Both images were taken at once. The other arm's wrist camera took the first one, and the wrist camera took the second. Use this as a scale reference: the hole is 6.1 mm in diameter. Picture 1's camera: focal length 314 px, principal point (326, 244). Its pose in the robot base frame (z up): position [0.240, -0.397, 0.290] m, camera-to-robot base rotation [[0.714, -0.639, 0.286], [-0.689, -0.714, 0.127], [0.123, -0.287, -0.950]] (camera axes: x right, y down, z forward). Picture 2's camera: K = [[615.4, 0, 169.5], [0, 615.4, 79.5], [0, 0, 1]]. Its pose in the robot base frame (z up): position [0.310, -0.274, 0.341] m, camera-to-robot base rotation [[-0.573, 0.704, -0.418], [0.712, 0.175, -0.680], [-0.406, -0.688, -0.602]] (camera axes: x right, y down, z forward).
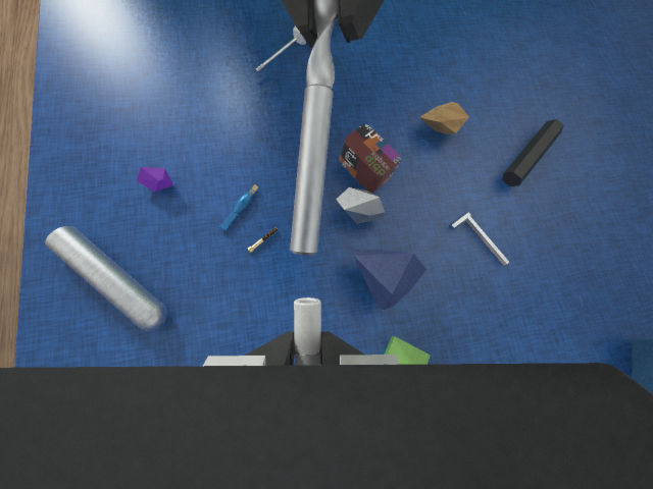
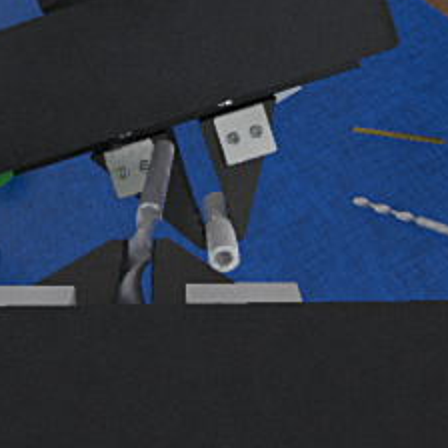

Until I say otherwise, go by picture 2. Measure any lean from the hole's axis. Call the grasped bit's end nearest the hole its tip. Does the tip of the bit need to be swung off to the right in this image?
No.

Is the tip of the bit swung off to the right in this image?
Yes.

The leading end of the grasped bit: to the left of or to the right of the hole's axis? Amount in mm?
15.1 mm left

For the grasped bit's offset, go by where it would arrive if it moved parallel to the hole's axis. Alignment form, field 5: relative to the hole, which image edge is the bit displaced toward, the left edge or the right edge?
Left edge

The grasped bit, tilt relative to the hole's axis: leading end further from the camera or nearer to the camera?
Nearer

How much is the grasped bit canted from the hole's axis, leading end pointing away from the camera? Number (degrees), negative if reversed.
-2

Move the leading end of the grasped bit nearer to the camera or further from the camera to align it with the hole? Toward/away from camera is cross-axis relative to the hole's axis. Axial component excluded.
Further

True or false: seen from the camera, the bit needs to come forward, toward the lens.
False
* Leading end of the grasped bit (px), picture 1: (303, 253)
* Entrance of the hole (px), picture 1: (307, 300)
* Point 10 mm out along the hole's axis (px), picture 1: (307, 275)
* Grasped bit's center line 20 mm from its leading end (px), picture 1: (312, 155)
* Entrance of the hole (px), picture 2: (224, 259)
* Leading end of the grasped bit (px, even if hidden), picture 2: (164, 148)
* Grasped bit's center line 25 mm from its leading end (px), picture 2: (153, 196)
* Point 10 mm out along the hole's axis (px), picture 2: (226, 277)
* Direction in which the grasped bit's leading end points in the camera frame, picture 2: [0.09, -0.35, 0.93]
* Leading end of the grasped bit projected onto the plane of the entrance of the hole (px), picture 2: (164, 116)
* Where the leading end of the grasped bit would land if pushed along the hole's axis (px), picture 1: (304, 368)
